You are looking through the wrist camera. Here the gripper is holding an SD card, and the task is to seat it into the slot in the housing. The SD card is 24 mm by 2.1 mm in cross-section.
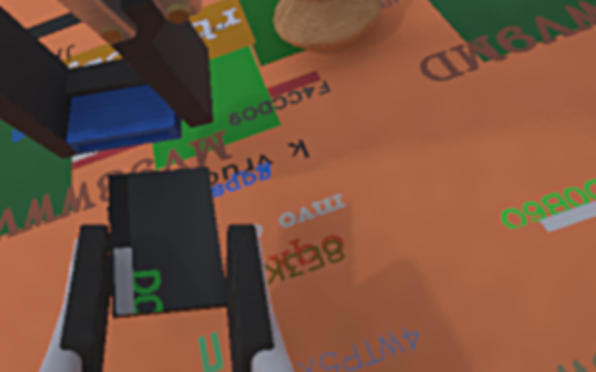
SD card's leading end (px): (158, 172)
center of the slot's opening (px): (124, 141)
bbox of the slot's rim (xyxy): [77, 130, 171, 151]
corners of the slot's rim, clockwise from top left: (77, 145), (168, 130), (171, 136), (81, 151)
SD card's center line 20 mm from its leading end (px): (165, 254)
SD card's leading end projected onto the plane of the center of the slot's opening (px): (159, 122)
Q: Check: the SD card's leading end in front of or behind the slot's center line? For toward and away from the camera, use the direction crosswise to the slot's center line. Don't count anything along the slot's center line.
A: in front
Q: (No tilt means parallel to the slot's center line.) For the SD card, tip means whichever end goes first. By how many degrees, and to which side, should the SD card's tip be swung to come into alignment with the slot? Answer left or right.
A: 5 degrees, right
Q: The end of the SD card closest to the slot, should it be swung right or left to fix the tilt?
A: It should be swung right.
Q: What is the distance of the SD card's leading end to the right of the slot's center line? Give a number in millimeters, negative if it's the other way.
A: 9
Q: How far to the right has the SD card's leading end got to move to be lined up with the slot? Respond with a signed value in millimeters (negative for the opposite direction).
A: -9
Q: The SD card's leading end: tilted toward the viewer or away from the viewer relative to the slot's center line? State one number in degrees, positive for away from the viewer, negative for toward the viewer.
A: 2
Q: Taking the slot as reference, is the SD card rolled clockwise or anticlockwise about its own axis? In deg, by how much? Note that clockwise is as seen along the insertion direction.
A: clockwise, 17°
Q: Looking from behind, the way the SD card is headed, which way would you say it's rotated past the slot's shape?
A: Clockwise.
